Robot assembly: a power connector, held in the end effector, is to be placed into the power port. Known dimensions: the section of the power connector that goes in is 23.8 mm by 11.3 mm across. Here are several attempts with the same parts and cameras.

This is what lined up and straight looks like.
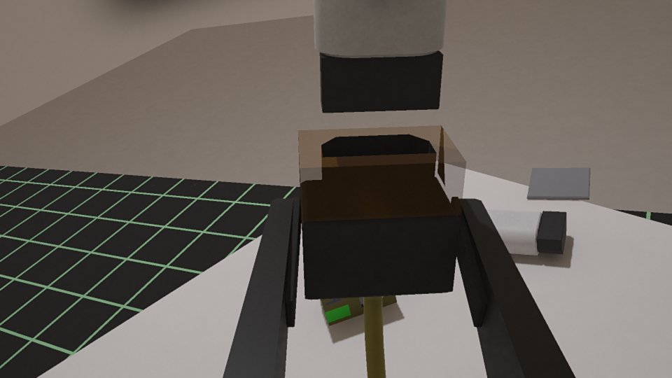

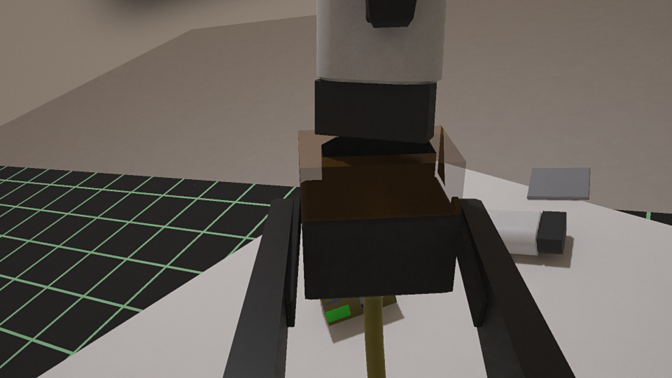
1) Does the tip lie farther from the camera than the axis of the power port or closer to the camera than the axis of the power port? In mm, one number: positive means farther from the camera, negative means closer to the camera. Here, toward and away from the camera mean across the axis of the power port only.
-2.8
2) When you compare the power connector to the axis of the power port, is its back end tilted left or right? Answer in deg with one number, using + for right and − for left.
0.3
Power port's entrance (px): (376, 144)

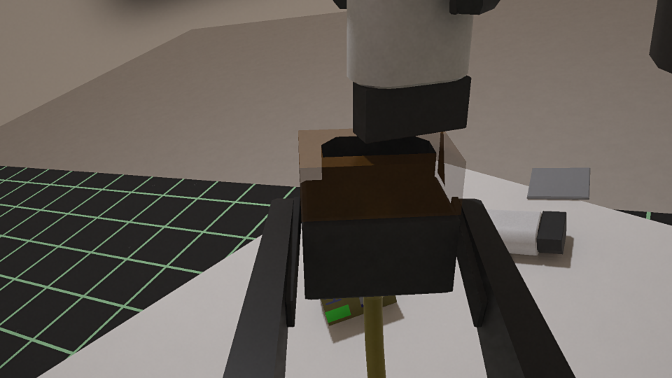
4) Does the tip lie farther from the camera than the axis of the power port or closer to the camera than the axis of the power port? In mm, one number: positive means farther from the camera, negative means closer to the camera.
2.0
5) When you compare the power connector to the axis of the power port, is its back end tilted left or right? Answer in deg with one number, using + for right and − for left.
0.0
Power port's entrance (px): (376, 144)

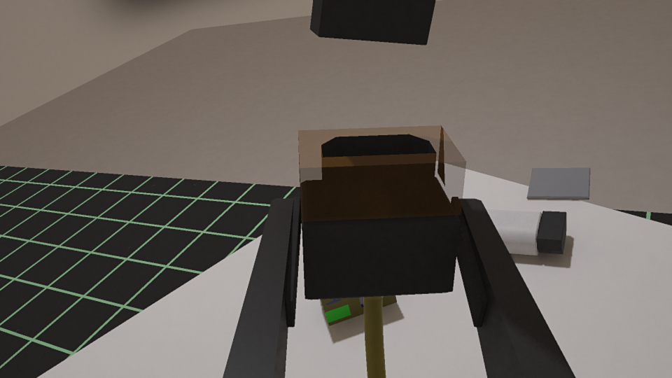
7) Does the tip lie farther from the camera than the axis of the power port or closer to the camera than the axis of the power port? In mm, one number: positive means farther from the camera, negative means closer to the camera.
6.6
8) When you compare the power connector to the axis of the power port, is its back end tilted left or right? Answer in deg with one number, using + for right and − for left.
8.2
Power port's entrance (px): (376, 144)

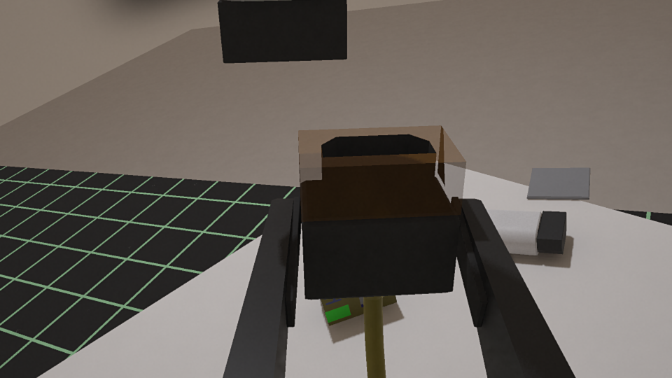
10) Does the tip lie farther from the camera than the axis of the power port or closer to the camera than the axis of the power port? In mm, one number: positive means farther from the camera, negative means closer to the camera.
-1.0
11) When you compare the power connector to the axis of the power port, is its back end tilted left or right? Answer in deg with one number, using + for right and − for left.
-0.2
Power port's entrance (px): (376, 144)

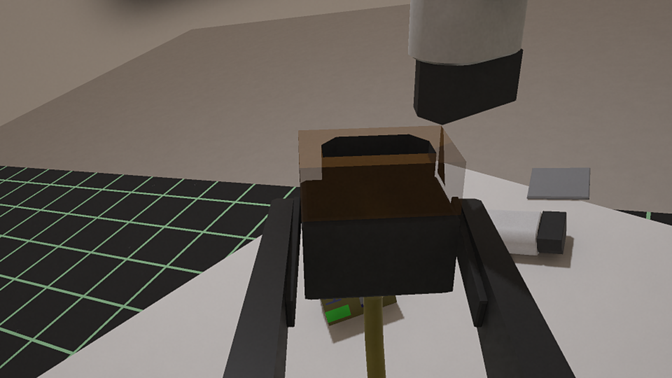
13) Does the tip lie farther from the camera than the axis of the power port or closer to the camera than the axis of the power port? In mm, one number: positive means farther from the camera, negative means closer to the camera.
3.4
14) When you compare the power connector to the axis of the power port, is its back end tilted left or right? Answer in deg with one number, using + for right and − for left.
0.0
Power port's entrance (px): (376, 144)

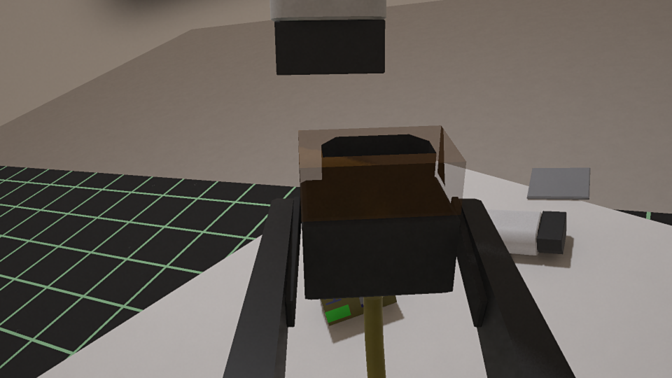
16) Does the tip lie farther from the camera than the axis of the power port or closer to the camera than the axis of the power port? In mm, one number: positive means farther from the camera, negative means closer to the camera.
12.1
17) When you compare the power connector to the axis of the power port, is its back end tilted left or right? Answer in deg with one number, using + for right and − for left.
-0.6
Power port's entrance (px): (376, 144)

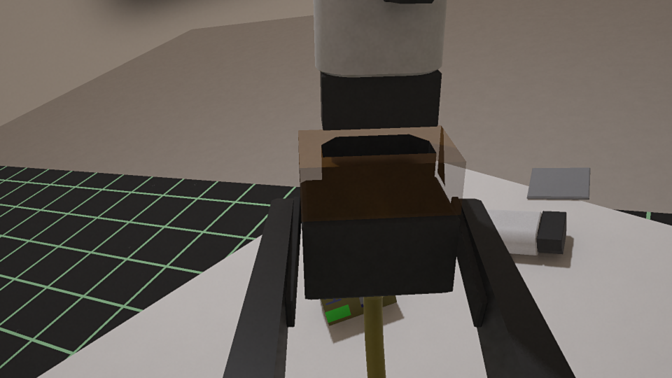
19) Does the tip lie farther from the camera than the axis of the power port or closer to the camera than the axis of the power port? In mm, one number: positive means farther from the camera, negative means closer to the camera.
0.0
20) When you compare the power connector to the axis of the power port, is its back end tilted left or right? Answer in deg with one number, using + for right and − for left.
0.0
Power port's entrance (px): (376, 144)
